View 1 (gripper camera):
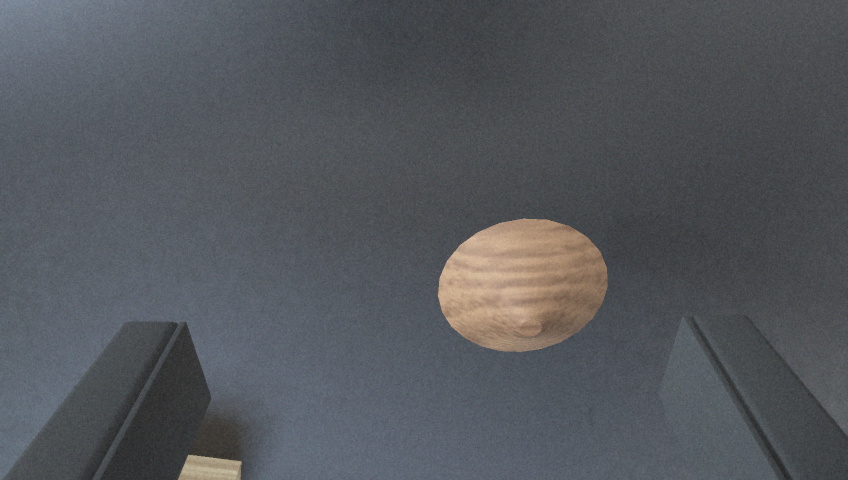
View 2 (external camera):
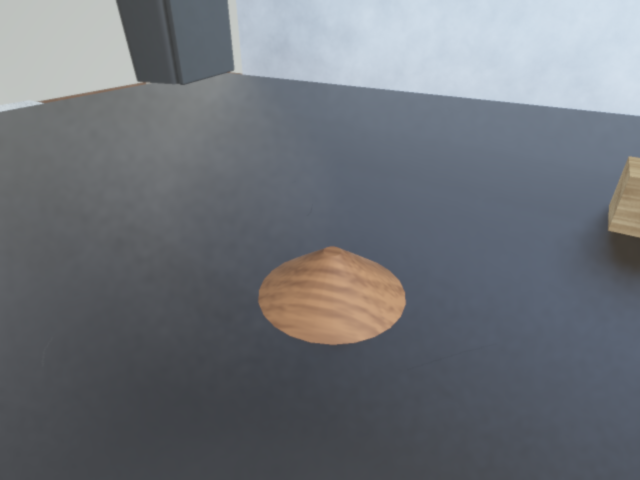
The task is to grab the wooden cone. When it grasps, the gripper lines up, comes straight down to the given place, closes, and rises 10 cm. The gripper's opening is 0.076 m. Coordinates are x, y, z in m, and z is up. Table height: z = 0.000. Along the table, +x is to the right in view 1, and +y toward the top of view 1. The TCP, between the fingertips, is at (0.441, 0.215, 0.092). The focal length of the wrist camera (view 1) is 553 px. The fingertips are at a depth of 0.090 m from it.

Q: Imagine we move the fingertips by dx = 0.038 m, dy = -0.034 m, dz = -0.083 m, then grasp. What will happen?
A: A finger catches its edge, and pushes it aside.

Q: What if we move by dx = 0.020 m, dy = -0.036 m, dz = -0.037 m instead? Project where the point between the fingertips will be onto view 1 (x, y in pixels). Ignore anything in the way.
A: (510, 353)

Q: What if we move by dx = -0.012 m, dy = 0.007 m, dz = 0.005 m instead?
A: (354, 349)

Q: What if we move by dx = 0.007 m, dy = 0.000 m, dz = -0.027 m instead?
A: (465, 261)

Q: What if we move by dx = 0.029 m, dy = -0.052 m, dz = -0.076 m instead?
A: (517, 304)

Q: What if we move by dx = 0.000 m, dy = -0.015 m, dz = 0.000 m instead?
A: (432, 420)

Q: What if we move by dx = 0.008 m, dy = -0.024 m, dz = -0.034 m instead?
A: (465, 327)

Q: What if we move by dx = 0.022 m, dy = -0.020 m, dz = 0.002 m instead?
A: (552, 445)
